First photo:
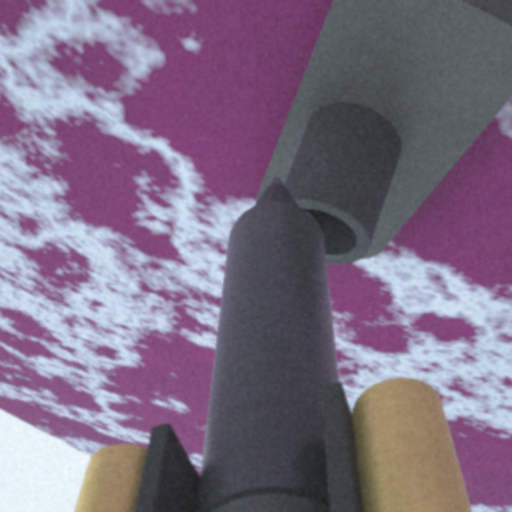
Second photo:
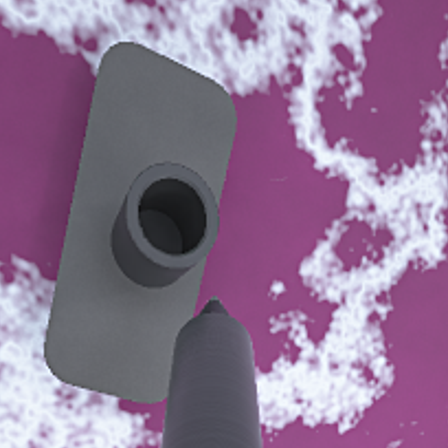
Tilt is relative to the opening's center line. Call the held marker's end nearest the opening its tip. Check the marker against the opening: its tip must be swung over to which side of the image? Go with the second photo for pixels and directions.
Left

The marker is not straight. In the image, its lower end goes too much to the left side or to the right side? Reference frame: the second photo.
right

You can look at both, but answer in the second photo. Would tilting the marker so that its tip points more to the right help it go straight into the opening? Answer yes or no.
no

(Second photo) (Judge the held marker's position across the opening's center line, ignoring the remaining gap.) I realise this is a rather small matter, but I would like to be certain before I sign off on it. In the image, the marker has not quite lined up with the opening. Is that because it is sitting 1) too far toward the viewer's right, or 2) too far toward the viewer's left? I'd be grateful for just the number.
1

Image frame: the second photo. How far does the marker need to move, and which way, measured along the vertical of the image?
21 mm toward the top

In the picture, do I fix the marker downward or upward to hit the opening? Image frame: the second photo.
Fix it upward in the picture.

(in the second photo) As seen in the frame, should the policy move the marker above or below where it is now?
Above

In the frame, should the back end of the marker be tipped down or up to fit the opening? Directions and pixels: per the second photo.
up
